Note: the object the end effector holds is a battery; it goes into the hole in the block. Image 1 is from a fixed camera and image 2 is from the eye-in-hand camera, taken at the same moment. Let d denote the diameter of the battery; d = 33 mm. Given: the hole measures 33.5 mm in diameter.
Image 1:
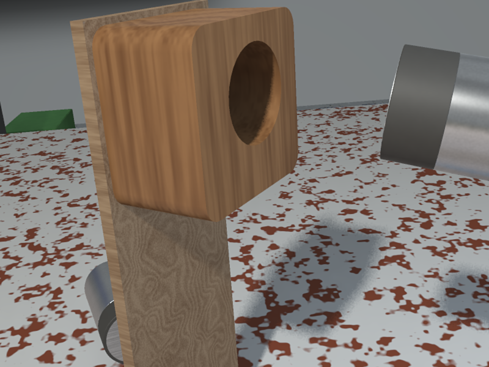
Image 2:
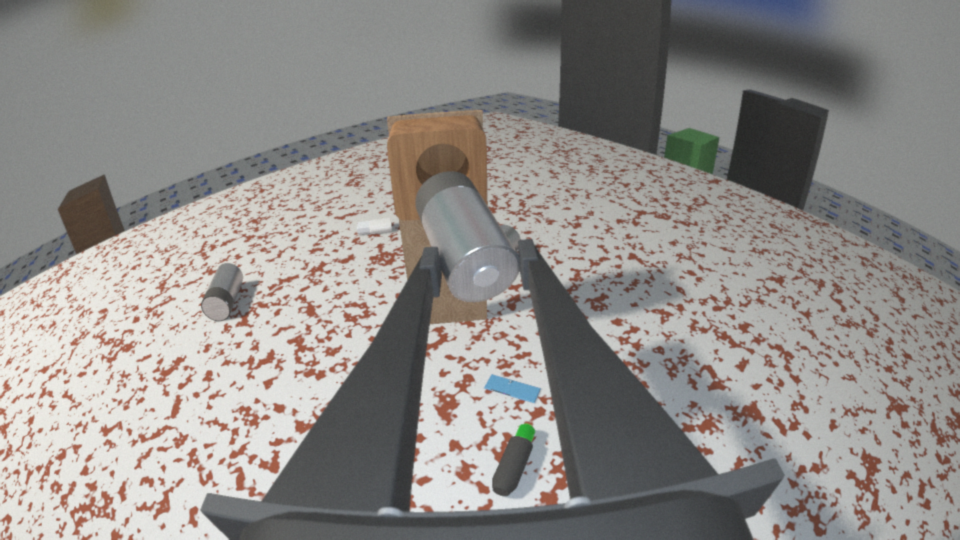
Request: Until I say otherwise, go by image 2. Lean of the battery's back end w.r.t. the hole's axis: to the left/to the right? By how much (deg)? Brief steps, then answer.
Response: Tip at (445, 198)
50 mm back along its center line: (477, 258)
If it were straight, that would be at (450, 246)
The difference has a component of 25.6 px to the right
At about 2.3 px/mm, that's 25.6 / 2.3 = 11.1 mm
Its back end leans asin(11.1 / 50) = 13° that way, so its tip points to the left
Final answer: 13° right
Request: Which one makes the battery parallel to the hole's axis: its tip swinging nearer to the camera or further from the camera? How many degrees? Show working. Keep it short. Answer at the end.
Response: Tip at (445, 198)
50 mm back along its center line: (477, 258)
If it were straight, that would be at (450, 246)
The difference has a component of 18.1 px further from the camera
At about 1.96 px/mm, that's 18.1 / 1.96 = 9.2 mm
Its back end leans asin(9.2 / 50) = 11° that way, so its tip points nearer to the camera
Final answer: 11° further
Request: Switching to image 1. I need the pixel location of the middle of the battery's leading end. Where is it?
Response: (391, 102)
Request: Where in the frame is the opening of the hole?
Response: (256, 93)
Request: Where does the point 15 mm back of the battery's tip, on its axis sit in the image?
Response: (445, 112)
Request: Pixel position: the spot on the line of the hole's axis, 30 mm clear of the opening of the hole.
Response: (343, 99)
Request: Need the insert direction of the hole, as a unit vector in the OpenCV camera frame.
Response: [-0.85, -0.13, 0.50]
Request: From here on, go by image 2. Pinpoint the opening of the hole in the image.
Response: (442, 169)
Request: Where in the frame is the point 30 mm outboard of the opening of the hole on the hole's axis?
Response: (444, 187)
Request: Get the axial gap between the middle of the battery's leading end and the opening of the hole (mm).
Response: 44.7
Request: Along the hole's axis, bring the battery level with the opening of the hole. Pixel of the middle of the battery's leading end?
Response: (442, 169)
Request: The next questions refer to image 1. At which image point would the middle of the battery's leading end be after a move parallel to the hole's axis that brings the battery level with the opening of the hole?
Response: (256, 94)
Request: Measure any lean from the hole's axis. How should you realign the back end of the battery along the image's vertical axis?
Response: Tilt it up
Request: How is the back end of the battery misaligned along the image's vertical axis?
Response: Tilted down
